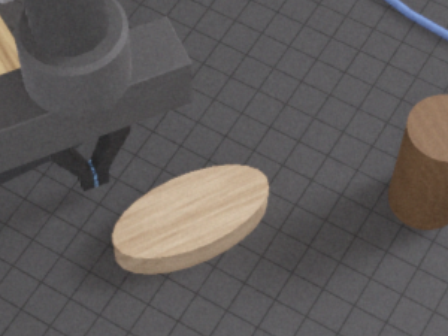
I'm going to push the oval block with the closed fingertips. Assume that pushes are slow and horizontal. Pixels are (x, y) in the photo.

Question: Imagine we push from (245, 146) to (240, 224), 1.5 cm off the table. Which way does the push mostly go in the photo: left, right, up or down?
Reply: down

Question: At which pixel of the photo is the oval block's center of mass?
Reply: (191, 219)

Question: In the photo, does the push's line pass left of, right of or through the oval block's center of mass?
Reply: Right of it

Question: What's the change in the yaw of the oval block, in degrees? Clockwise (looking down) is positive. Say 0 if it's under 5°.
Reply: 35
